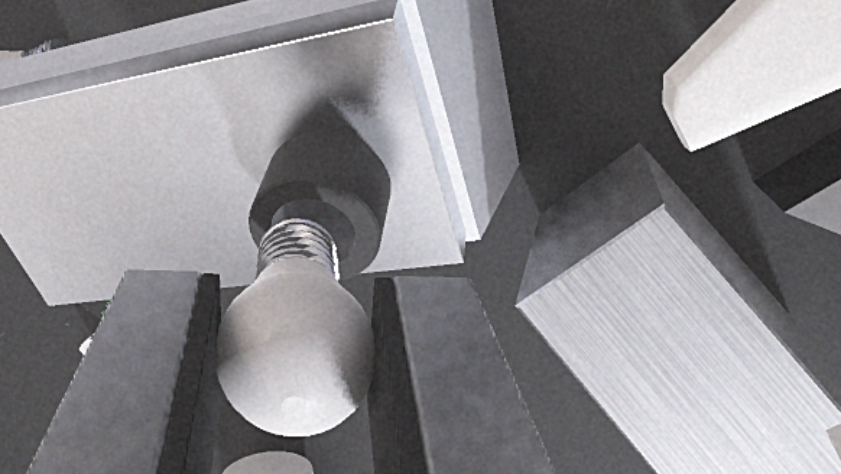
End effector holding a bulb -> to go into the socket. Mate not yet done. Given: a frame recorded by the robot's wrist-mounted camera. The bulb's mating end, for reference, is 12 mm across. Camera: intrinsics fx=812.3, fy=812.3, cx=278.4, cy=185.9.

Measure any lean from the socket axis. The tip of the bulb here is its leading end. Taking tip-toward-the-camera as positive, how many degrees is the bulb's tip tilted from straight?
-14 degrees
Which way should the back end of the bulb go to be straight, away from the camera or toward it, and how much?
Away from the camera, 14 degrees.
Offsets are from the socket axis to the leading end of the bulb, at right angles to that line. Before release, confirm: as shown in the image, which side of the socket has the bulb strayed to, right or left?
Left
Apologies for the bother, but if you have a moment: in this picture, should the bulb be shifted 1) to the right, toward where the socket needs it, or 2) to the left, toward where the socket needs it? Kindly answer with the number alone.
1
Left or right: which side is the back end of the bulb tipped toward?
Right
